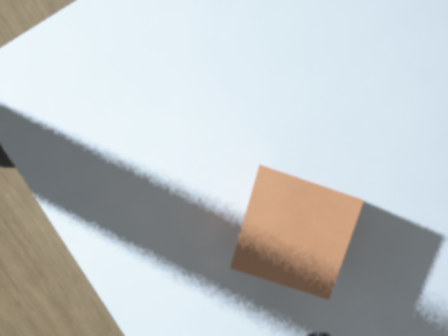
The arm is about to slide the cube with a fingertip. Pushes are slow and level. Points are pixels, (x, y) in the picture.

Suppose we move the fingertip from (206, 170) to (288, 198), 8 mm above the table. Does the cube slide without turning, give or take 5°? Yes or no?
No
